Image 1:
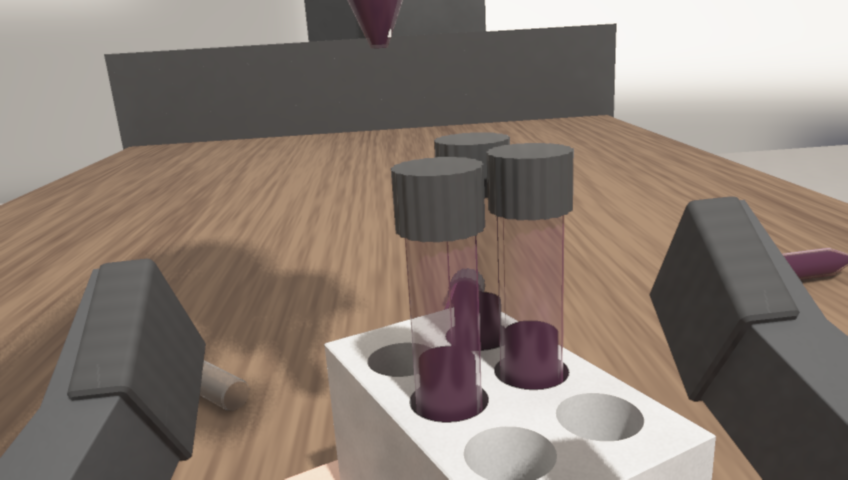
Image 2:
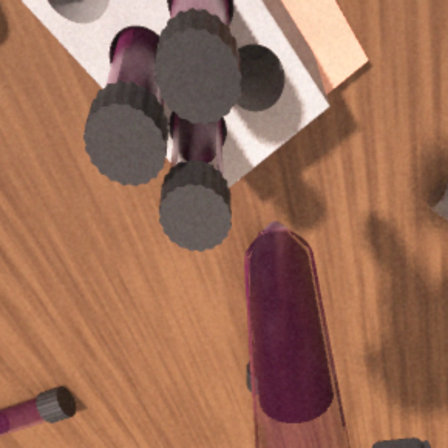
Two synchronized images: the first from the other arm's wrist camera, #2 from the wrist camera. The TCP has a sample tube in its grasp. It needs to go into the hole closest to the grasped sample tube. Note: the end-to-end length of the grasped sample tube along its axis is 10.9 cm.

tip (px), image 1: (379, 48)
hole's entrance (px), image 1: (402, 358)
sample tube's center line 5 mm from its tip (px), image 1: (377, 27)
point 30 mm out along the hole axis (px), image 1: (395, 261)
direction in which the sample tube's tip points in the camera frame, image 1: [0.06, 0.95, 0.31]
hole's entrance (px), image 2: (254, 79)
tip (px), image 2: (275, 228)
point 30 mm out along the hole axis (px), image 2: (259, 116)
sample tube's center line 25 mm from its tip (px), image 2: (282, 288)
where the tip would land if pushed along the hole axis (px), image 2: (258, 93)
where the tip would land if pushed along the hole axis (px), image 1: (402, 351)
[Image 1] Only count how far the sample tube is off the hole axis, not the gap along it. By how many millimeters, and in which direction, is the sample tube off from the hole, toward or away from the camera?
4.5 mm away from the camera
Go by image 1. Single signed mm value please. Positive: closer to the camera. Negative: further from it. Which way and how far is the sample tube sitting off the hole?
-4.5
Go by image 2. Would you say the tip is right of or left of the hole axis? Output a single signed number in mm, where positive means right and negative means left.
0.4
